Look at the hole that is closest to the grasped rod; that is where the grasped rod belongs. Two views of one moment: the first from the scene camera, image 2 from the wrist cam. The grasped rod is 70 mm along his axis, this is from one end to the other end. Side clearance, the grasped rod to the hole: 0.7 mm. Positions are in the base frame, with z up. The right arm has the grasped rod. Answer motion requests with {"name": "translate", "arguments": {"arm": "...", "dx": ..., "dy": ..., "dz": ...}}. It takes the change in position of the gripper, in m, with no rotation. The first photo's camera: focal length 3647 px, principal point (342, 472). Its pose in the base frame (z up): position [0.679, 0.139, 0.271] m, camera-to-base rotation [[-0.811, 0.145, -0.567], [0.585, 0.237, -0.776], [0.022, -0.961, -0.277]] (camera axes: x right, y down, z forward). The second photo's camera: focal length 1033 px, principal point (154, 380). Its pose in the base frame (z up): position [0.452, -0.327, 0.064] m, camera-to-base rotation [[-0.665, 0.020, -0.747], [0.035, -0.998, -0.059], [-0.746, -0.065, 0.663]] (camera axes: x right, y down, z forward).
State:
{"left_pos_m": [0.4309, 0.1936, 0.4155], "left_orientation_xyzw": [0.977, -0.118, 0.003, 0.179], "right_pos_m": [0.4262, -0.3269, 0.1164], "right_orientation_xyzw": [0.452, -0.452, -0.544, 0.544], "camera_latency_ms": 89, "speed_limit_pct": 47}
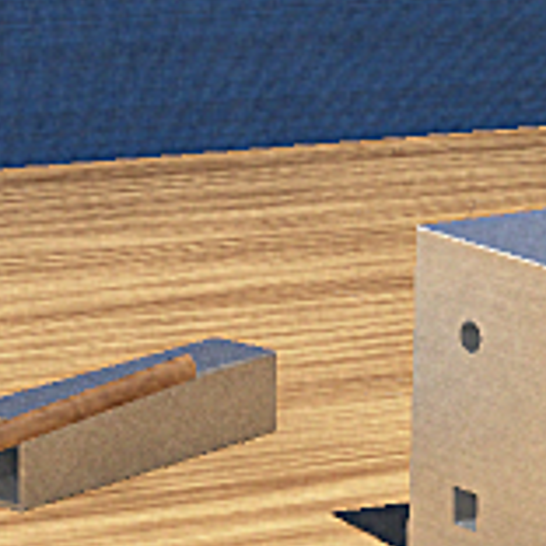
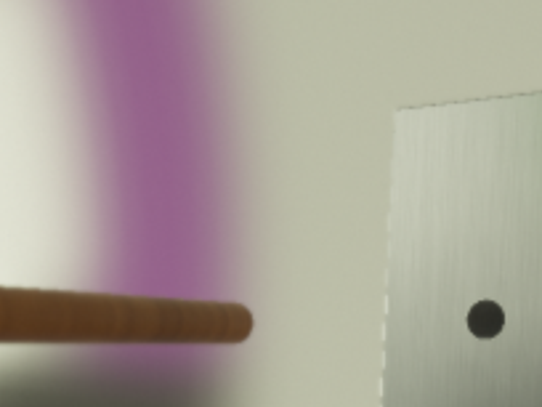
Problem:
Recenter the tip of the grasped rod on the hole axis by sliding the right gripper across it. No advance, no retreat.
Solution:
{"name": "translate", "arguments": {"arm": "right", "dx": 0.0000, "dy": 0.0017, "dz": -0.0018}}

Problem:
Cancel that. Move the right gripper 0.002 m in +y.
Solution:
{"name": "translate", "arguments": {"arm": "right", "dx": 0.0000, "dy": 0.0020, "dz": 0.0000}}
